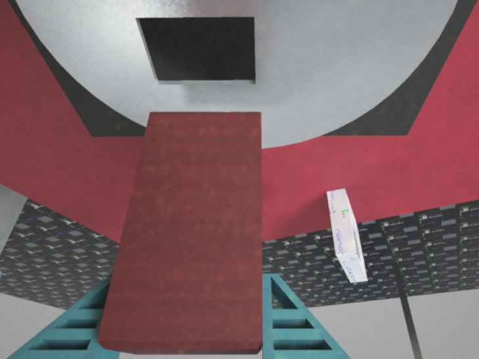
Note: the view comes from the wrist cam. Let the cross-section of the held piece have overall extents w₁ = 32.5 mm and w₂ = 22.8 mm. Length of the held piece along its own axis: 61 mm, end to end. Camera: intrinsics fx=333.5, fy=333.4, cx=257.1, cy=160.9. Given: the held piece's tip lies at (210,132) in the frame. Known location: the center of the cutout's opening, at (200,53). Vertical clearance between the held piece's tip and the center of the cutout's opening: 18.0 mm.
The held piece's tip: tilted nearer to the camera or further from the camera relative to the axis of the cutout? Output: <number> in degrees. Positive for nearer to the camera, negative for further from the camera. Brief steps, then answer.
If it were straight, the held piece would be seen about 49° from end-on
It's seen about 53° from end-on
Its rear end leans 53 - 49 = 4° further from the camera, so its tip points nearer to the camera
Answer: +4

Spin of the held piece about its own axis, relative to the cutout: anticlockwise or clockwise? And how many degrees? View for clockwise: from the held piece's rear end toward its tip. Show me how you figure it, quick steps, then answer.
Across its tip, its midline runs from (163,132) to (257,132)
Matched to the cutout, that would run from (163,133) to (257,132)
So it's rolled about 1° clockwise
Answer: clockwise, 1°

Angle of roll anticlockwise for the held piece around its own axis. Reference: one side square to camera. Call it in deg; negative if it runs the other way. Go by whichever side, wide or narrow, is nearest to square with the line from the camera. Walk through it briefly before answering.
Across its tip, its midline runs from (163,132) to (257,132)
Square to the camera, that would run from (162,127) to (256,137)
So it's rolled about 10° anticlockwise
Answer: +10

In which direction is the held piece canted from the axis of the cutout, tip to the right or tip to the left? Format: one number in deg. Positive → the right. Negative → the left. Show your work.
Tip at (210,132)
50 mm back along its center line: (194,297)
If it were straight, that would be at (191,293)
The difference has a component of 4.4 px to the right
At about 4.28 px/mm, that's 4.4 / 4.28 = 1.0 mm
Its rear end leans asin(1.0 / 50) = 1° that way, so its tip points to the left
Answer: -1

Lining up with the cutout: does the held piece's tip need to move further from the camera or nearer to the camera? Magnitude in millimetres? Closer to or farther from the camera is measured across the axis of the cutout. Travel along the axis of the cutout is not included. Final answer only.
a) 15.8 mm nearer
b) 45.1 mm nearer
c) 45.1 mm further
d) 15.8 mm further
a

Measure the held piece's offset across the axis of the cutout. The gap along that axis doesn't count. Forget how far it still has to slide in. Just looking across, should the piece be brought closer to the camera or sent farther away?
closer

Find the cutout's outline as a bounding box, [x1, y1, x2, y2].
[135, 16, 255, 84]

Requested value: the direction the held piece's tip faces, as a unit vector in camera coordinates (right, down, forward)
[0.00, -0.84, 0.54]

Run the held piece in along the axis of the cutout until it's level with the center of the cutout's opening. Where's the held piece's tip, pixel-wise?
(215,94)
